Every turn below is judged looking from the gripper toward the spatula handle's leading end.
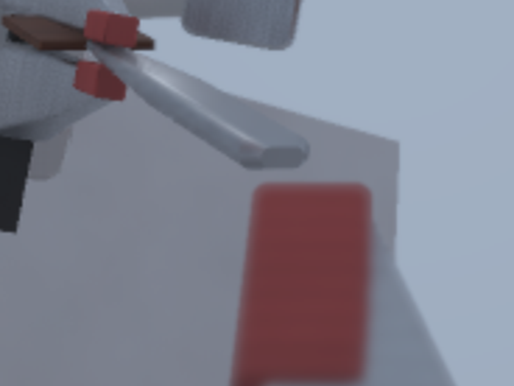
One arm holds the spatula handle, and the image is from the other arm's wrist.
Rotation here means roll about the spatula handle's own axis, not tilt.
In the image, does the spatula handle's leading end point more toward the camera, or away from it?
Toward

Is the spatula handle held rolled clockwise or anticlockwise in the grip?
Clockwise
